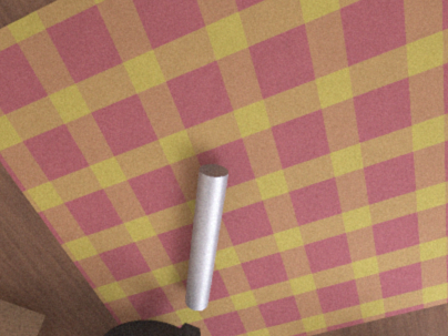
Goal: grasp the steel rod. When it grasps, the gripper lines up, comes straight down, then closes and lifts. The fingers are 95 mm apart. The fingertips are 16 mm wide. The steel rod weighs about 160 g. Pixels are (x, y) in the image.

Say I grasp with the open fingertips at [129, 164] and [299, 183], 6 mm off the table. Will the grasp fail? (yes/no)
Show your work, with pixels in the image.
Way in: clear.
The fingers overlap it by 10 mm from their tips.
Width at the pads: 15 mm
Once gripped, the pads press on it head-on.
Weight: about 160 g
Center of mass: [204, 243], 46 mm horizontally from the middle of where it's gripped
The pads can hold that.
Answer: no
